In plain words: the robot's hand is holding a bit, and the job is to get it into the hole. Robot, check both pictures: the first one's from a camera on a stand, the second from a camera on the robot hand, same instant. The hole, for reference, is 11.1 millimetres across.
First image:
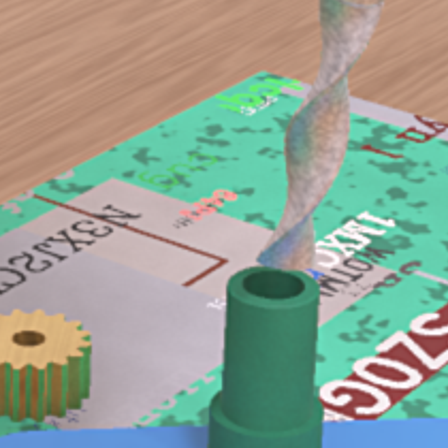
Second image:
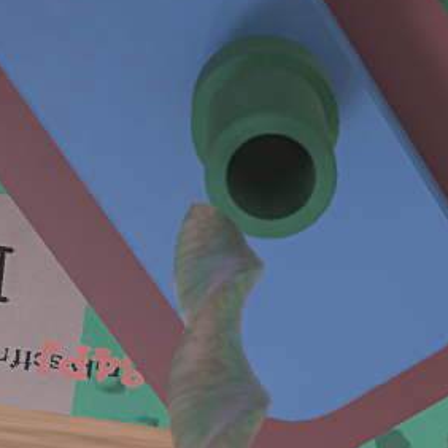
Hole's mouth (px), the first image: (273, 284)
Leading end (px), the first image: (285, 262)
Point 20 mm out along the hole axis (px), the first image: (279, 179)
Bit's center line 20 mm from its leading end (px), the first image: (311, 160)
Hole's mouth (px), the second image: (270, 177)
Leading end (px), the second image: (219, 234)
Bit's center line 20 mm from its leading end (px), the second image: (219, 324)
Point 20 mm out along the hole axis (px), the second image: (276, 230)
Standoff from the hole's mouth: 8.1 mm
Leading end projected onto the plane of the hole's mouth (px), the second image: (219, 213)
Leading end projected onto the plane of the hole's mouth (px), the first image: (282, 305)
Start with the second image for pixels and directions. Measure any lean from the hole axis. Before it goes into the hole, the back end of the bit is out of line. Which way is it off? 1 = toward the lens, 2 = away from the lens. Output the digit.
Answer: 2
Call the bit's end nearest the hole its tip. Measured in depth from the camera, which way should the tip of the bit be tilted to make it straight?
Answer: Away from the camera
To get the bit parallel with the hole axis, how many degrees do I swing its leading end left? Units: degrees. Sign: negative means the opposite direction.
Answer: +0.8
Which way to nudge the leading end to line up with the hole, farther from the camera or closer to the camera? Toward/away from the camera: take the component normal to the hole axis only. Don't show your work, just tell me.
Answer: Closer
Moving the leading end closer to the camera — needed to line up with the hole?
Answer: Yes
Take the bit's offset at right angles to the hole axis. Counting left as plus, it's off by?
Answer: 6.6 mm
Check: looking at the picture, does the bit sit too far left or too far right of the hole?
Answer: Too far left
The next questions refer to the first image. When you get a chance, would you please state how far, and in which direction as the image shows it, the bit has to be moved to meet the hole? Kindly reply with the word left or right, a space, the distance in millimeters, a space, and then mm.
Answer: left 1.8 mm
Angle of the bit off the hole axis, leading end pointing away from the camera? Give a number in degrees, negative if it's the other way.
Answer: +4.1
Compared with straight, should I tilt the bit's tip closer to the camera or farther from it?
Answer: Closer to the camera.
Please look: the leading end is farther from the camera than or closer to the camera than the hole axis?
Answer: Closer
